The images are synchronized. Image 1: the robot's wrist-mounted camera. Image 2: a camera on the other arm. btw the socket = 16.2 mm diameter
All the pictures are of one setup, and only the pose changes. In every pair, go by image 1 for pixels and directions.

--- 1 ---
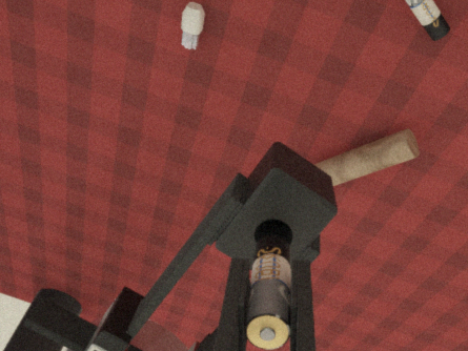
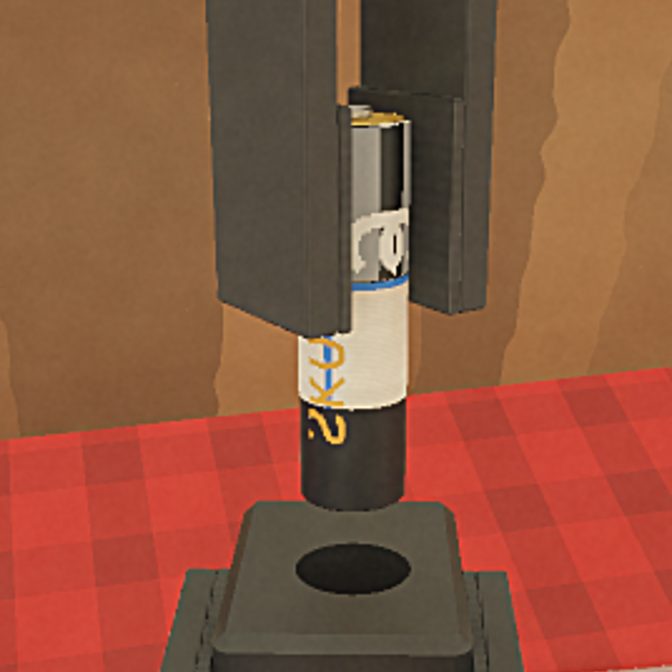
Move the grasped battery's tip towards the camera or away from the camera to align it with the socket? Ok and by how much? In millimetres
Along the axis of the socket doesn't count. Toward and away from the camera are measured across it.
0.0 mm

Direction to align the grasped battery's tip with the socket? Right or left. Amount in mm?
0.0 mm

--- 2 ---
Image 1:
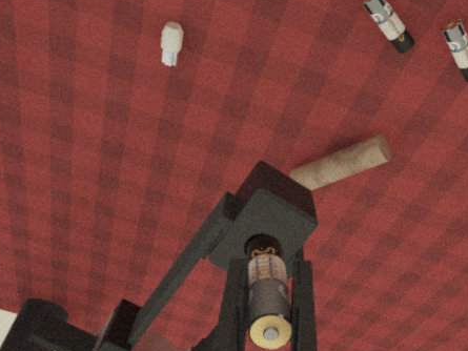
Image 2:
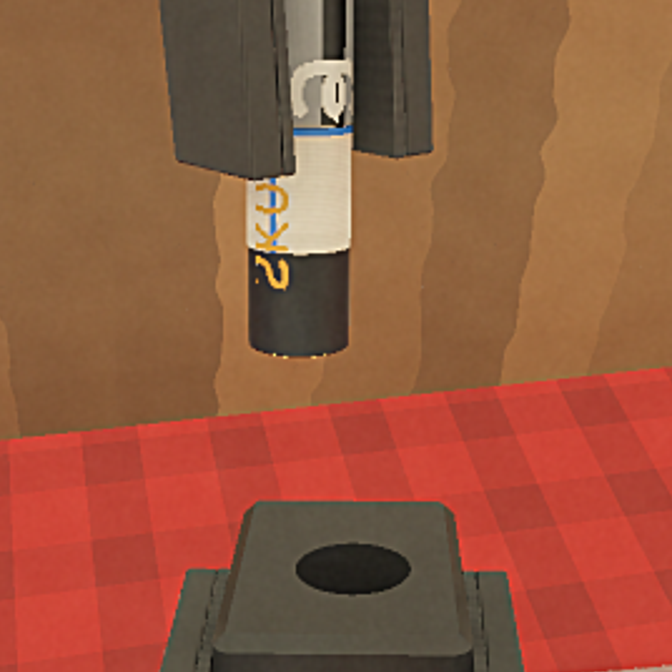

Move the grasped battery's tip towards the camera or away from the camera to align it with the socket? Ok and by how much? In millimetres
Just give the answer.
Away, 16.3 mm

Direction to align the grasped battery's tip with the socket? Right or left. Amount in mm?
Left, 1.5 mm
